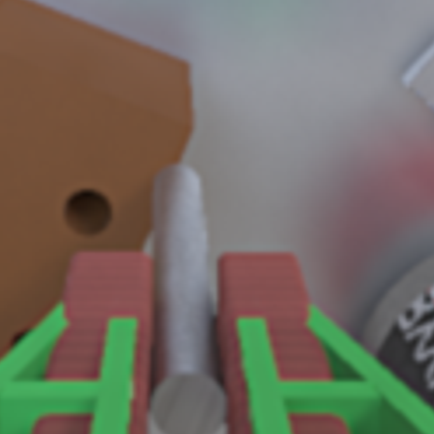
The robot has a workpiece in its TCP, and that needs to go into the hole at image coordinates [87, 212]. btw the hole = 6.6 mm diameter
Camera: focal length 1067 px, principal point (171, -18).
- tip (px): (176, 187)
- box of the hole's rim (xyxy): [63, 188, 112, 236]
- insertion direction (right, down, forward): [0.00, -0.14, 0.99]
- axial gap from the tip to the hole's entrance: 0.2 mm
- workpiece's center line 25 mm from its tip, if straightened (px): (177, 263)

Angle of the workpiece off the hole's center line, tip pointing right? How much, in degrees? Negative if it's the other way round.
-1

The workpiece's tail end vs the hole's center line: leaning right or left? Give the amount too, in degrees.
1° right

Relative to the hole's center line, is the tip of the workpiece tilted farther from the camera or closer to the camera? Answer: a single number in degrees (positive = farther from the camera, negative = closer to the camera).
0

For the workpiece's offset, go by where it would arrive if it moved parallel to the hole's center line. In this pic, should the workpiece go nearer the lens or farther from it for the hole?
Farther
